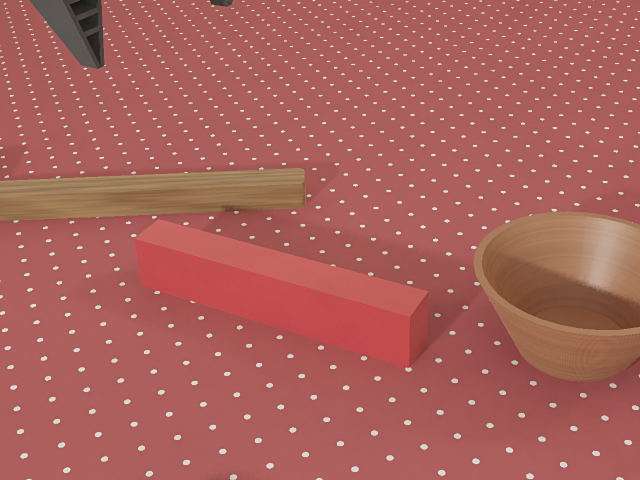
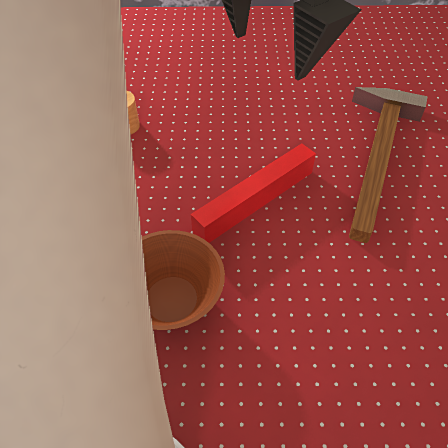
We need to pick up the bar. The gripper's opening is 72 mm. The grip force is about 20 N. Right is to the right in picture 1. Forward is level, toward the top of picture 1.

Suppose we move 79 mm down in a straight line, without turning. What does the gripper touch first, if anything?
Nothing
